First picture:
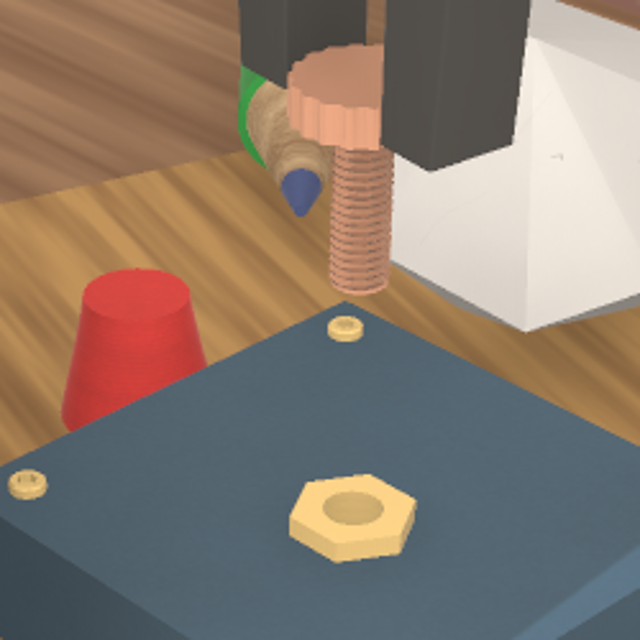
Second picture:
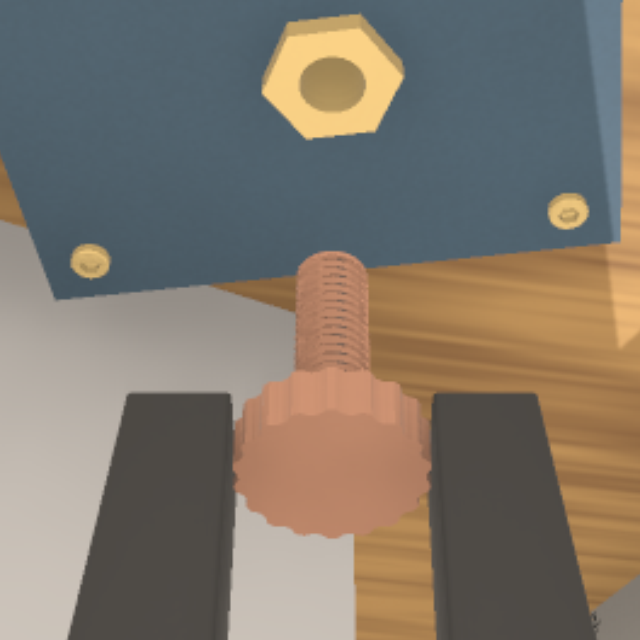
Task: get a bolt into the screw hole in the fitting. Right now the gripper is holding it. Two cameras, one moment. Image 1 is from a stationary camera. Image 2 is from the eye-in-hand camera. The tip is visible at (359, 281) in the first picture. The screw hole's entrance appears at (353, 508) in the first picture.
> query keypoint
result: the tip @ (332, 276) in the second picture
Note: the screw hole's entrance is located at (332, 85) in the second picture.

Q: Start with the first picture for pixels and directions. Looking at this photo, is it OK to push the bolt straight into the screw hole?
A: Yes. It's lined up and straight, so guide it straight in.

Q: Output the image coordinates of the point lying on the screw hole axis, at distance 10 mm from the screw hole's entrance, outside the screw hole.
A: (355, 426)

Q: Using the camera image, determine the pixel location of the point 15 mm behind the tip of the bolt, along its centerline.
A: (363, 140)

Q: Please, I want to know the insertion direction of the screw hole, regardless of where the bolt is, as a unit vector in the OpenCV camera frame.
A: [0.02, 0.81, 0.59]

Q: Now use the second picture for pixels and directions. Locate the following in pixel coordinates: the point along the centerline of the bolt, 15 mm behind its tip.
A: (332, 410)

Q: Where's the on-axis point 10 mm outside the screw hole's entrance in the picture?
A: (332, 150)

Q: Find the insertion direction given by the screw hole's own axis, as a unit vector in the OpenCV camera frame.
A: [0.00, -0.73, 0.69]

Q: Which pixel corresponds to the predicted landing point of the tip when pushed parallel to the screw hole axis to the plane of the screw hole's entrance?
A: (332, 86)

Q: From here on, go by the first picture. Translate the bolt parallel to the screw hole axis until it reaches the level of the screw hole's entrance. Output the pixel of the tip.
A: (352, 508)
